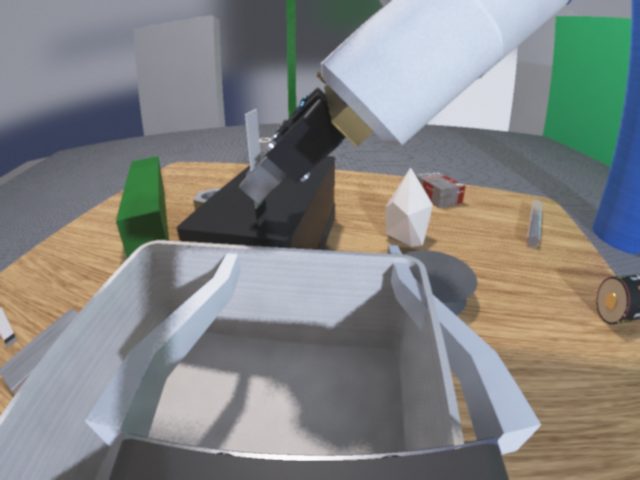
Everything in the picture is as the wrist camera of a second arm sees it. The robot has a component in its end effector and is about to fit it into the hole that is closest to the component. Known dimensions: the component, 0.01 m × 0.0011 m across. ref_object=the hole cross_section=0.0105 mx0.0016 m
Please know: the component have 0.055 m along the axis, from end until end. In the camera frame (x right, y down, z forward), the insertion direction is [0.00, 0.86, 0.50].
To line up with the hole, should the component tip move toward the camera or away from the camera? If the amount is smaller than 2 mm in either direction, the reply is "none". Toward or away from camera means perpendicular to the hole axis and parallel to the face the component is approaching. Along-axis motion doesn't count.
none
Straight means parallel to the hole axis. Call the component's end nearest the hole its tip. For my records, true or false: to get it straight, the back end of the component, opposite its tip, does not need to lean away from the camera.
False
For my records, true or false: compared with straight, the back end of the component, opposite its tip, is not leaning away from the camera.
True
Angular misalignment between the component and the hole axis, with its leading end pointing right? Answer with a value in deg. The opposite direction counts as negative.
1
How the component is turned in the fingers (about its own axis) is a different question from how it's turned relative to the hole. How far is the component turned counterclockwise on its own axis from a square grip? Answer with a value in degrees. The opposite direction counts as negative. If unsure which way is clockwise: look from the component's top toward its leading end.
-16
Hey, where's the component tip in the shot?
(262,221)
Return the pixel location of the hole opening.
(258,222)
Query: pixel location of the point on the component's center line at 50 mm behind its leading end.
(252,123)
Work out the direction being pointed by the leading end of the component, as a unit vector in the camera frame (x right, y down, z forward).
[0.01, 0.82, 0.57]
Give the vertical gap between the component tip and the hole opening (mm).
1 mm
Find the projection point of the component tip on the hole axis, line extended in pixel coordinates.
(258,221)
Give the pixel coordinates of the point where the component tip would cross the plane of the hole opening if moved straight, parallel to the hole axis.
(262,223)
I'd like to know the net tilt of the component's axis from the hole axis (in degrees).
5°
